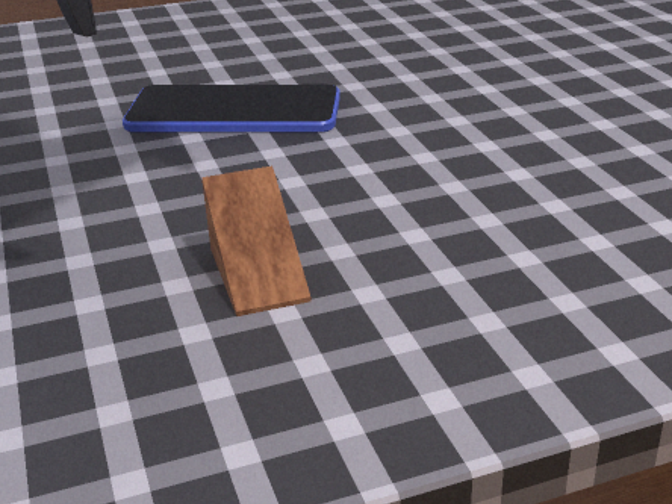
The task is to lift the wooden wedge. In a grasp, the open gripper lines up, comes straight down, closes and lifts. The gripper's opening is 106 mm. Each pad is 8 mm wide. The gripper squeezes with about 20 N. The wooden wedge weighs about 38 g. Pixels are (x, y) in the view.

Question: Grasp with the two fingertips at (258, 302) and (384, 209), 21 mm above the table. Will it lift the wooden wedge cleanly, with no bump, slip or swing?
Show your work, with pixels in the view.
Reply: Way in: clear.
Between the pads: nothing. They close 15 mm short of it.
Answer: No
